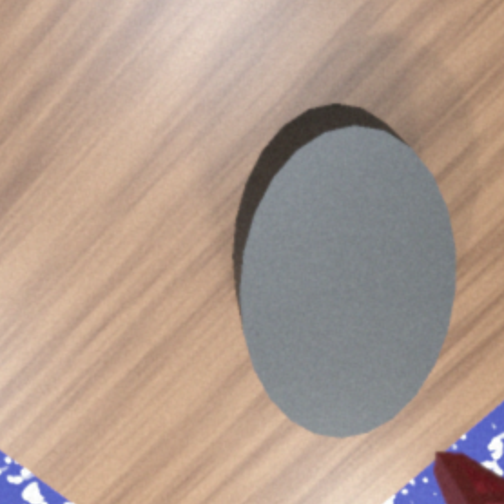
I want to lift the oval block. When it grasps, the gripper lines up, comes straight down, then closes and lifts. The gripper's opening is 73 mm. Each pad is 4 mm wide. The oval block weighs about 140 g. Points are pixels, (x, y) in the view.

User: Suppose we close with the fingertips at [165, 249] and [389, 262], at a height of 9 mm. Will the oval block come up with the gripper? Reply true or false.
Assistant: false
